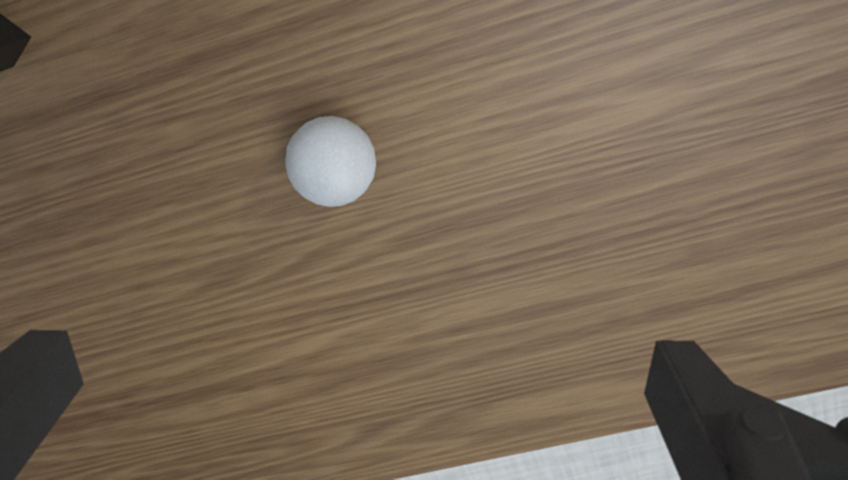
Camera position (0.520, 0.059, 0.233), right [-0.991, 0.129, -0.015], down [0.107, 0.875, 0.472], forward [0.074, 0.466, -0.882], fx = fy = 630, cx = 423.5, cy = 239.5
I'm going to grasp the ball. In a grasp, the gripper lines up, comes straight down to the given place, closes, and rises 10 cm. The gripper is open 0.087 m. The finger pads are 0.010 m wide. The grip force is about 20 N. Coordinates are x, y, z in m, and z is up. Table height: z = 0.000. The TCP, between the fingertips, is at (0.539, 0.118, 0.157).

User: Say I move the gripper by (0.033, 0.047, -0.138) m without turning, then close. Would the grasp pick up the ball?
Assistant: No.

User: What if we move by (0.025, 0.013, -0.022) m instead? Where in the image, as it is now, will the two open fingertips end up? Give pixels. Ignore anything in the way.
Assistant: (37, 350) and (483, 357)

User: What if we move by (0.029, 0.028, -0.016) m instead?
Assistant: (29, 430) and (468, 438)
